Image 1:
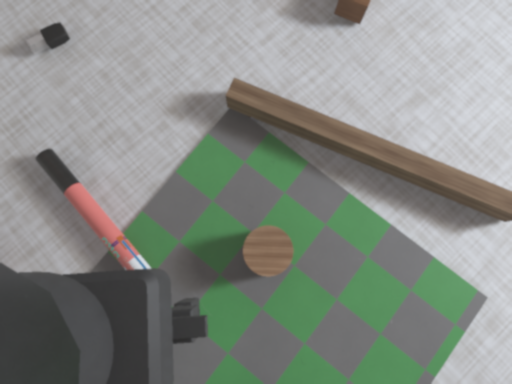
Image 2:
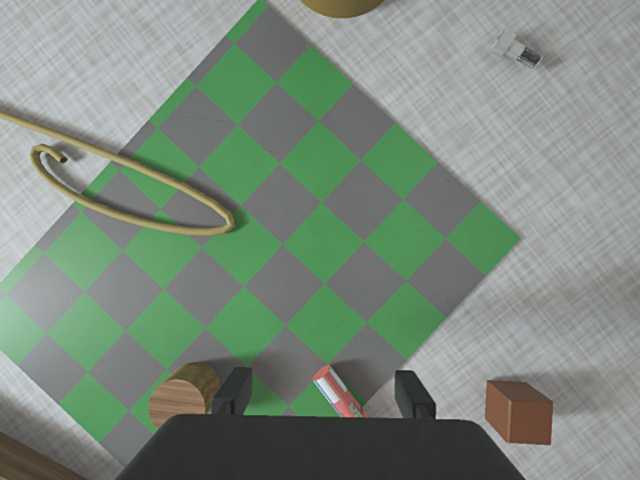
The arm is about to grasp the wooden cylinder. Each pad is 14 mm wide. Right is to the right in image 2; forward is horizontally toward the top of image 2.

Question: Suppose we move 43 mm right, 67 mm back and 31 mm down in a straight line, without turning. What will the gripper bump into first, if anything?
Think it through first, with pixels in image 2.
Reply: Path of the gripper's tip: [323, 383] to [389, 463]
Height above the table: 66 mm to 35 mm
Nothing is in the way.
Answer: Nothing
